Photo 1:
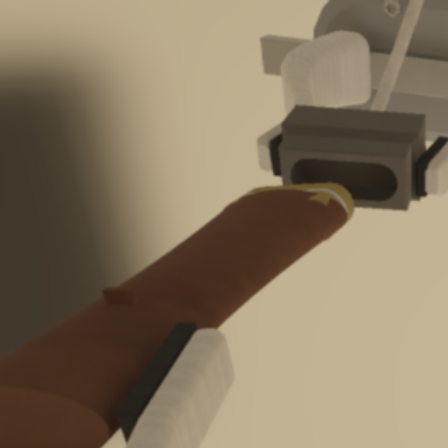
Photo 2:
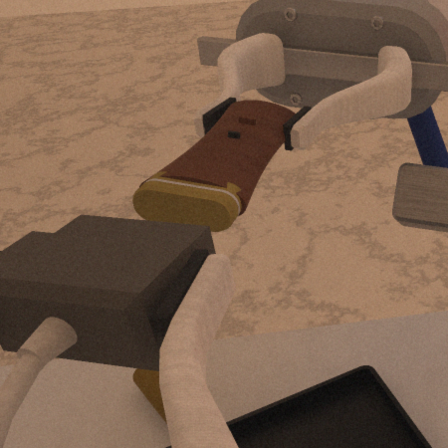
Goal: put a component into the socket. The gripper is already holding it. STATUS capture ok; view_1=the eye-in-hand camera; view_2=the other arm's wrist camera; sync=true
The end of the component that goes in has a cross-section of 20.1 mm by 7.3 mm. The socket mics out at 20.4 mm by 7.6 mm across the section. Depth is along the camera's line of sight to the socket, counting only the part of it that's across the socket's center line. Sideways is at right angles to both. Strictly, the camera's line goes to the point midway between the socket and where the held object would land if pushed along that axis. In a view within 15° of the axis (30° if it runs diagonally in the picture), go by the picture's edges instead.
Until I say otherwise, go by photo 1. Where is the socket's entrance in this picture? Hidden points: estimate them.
(344, 180)
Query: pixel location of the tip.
(301, 204)
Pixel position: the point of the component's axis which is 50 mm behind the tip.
(134, 331)
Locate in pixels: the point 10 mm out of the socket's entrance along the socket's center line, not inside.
(334, 200)
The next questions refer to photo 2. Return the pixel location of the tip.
(181, 211)
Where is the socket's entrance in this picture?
(153, 247)
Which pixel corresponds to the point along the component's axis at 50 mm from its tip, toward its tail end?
(246, 137)
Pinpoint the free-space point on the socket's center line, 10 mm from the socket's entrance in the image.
(183, 221)
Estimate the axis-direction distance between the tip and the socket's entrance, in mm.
16.5 mm
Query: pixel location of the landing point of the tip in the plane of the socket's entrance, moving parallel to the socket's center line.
(133, 252)
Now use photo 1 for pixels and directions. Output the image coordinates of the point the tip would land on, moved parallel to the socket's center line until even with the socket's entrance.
(320, 170)
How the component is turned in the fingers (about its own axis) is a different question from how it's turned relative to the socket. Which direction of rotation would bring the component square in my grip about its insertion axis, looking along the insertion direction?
Clockwise
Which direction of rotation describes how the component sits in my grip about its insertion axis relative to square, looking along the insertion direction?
Counterclockwise
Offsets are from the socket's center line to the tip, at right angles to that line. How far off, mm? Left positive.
4.5 mm
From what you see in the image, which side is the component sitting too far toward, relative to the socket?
The left
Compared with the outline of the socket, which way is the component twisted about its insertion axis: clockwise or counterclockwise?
It's twisted counterclockwise.
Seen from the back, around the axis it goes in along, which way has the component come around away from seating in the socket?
Counterclockwise
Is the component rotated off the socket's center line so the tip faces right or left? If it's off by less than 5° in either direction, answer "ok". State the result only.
right
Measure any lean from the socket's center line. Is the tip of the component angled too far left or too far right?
Too far right
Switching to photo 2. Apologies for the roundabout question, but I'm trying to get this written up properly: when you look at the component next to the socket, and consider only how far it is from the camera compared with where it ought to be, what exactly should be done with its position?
Move it closer to the camera
